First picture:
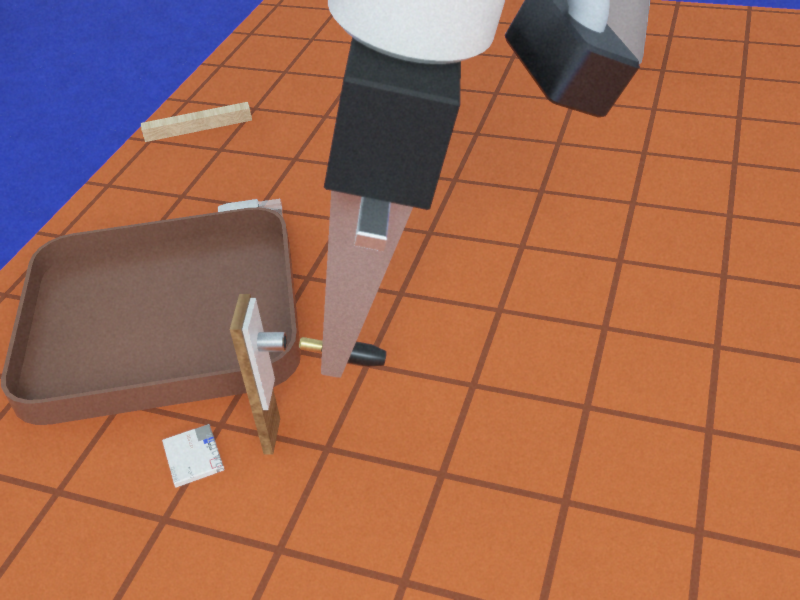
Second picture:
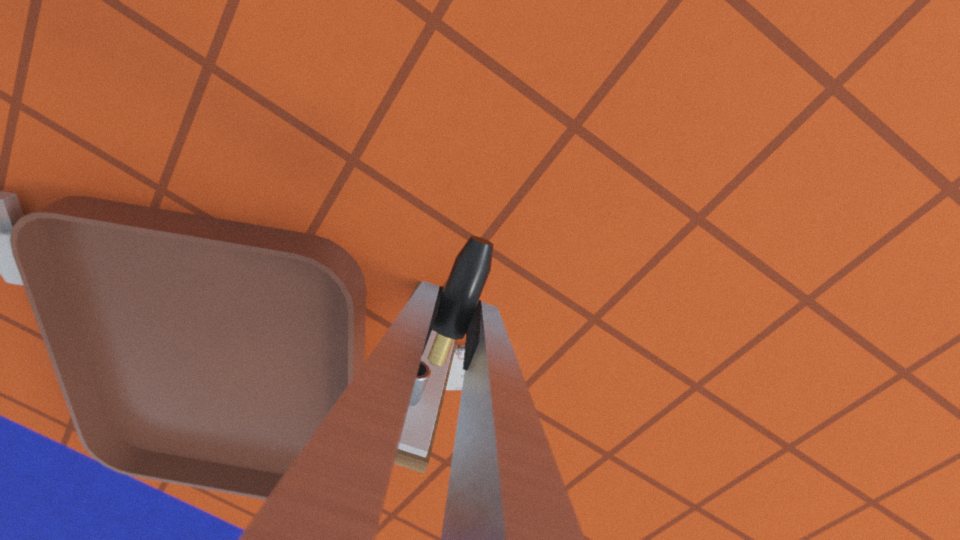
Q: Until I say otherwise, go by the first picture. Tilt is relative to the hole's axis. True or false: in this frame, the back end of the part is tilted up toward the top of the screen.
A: False

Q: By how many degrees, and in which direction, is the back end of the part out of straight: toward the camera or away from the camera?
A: 11°, away from the camera

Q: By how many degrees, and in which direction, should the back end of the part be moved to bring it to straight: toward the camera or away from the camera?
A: 11°, toward the camera

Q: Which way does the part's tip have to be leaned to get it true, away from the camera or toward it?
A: Away

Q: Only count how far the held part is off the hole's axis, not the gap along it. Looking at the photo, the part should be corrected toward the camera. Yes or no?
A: No

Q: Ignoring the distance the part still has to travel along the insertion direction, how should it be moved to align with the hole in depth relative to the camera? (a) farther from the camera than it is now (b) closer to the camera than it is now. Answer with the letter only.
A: a
